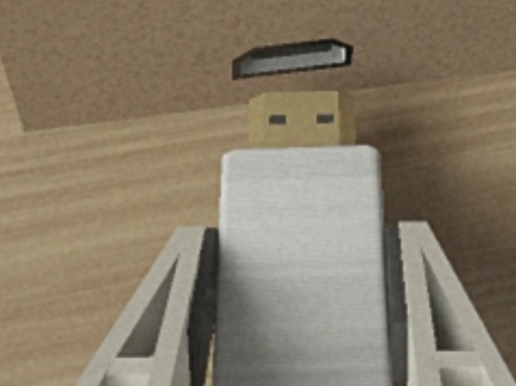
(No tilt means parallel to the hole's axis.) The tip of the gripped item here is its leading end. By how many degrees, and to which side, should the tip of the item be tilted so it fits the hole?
8° to the left

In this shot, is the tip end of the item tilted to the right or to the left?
It's tilted to the right.

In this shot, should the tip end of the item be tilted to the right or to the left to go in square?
It should be tilted to the left.

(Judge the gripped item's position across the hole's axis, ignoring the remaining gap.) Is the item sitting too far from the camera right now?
No

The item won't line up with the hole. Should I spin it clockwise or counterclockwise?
Spin it 4° clockwise.
